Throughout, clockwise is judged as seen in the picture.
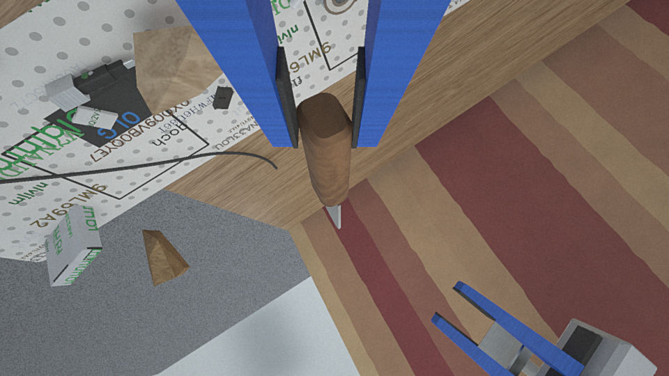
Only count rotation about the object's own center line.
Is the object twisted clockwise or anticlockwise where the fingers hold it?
anticlockwise
